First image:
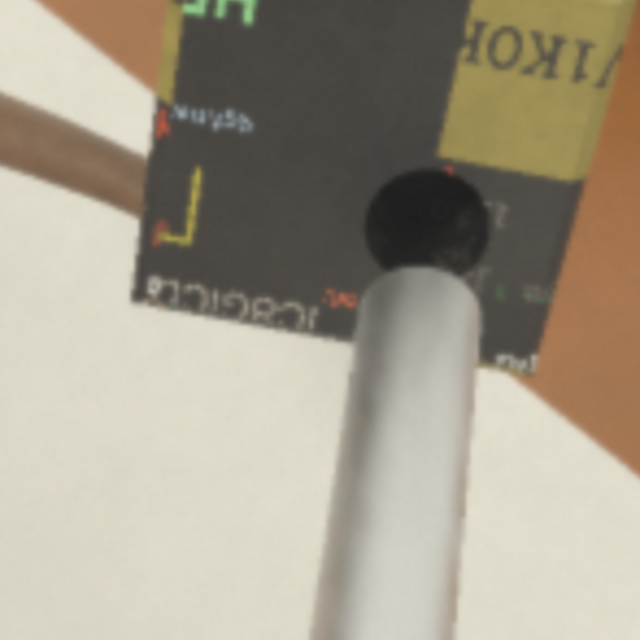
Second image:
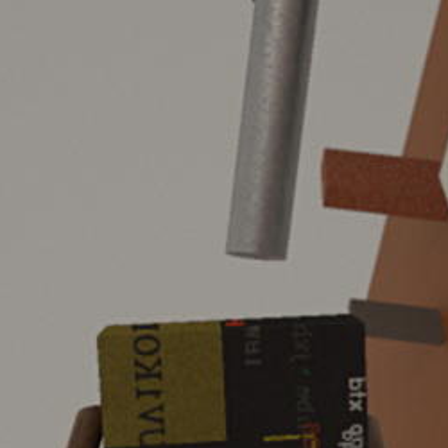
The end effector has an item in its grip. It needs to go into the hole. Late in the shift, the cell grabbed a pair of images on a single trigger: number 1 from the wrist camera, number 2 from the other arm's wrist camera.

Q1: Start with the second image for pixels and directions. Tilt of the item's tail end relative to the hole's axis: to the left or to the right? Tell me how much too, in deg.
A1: 10° right
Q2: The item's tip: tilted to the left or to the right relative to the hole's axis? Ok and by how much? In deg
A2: 10° left
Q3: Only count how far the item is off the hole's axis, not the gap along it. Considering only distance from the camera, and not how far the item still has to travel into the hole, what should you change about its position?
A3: Move it closer to the camera
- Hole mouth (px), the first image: (427, 228)
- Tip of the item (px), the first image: (419, 317)
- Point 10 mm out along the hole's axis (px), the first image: (425, 280)
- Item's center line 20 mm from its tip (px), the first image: (401, 473)
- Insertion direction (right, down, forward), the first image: [0.06, -0.61, 0.79]
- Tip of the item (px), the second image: (255, 256)
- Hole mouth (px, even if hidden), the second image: (241, 322)
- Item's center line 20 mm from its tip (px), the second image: (270, 136)
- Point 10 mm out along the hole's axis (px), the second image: (238, 262)
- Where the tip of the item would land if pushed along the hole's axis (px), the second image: (258, 321)
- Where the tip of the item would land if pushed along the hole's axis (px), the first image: (422, 259)
